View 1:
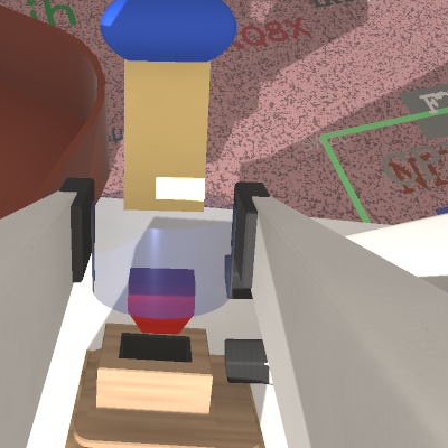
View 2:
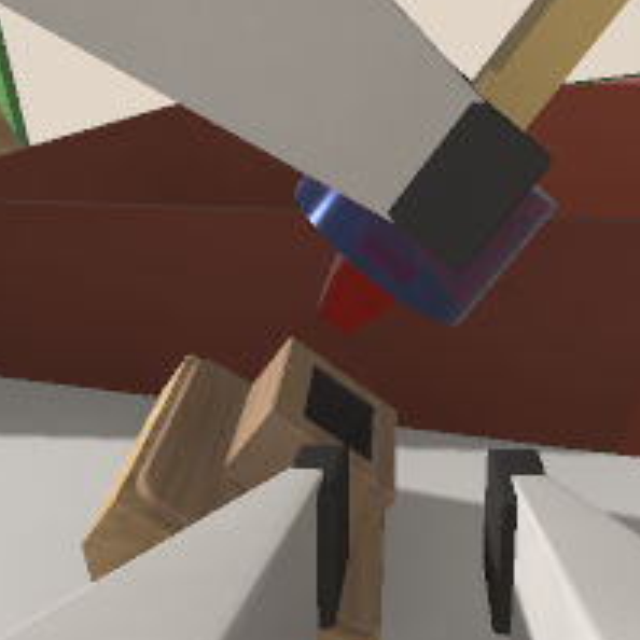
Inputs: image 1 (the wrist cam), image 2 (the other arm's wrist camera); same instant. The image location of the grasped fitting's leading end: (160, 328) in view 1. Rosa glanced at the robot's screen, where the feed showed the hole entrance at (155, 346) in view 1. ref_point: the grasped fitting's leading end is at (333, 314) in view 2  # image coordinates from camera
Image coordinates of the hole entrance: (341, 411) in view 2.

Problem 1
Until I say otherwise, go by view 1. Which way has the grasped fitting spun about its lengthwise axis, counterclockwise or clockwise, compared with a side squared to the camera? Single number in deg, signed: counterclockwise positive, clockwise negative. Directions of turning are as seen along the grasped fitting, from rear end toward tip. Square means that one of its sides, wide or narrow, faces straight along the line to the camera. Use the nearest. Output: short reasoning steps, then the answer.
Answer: Across its tip, its midline runs from (142, 327) to (178, 328)
Square to the camera, that would run from (142, 327) to (178, 328)
So it's rolled about 0°
Final answer: 0
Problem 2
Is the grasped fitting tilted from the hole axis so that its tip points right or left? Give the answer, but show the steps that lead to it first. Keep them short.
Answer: Tip at (160, 328)
50 mm back along its center line: (165, 137)
If it were straight, that would be at (174, 137)
The difference has a component of 8.8 px left
At about 4.34 px/mm, that's 8.8 / 4.34 = 2.0 mm
Its rear end leans asin(2.0 / 50) = 2° that way, so its tip points right
Final answer: right
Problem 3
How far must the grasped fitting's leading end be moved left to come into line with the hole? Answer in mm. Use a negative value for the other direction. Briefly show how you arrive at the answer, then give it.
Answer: Tip at (160, 328), hole at (155, 346)
Gap along the axis ≈ 12.6 mm
Pushed straight in, it lands at (157, 370)
Its miss has a component of 3.7 px right
Scale that way ≈ 3.67 px/mm
Offset = 3.7 / 3.67 = 1.0 mm
Final answer: 1.0
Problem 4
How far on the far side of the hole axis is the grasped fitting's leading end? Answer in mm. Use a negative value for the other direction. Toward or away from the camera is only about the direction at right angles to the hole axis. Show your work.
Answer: View 1: tip at (160, 328), hole at (155, 346)
View 2: tip at (333, 314), hole at (341, 411)
Let g be the gap along the axis, d the offset away from view 1's camera, and s the offset to the right in view 1
s ≈ 1.0 mm
In view 1 it looks 4.7 mm out along the axis: 0.84 g + 0.54 d = 4.7
In view 2 it looks -10.3 mm across the axis (right is positive): 0.98 d + 0.2 s = -10.3
Solving: g = 12.5 mm, d = -10.7 mm
Final answer: -10.7
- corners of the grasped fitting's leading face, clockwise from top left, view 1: (143, 322), (178, 323), (178, 334), (142, 333)
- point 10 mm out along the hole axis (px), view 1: (157, 315)
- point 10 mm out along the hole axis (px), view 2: (379, 365)
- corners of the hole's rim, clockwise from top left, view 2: (316, 368), (371, 406), (367, 458), (307, 416)
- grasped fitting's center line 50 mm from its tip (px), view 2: (553, 31)
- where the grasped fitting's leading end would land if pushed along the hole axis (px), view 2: (285, 374)
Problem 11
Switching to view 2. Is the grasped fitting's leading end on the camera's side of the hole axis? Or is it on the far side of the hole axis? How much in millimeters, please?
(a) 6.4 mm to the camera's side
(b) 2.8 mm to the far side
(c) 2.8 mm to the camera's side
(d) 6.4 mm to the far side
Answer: c
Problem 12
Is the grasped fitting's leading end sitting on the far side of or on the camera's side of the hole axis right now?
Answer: camera's side
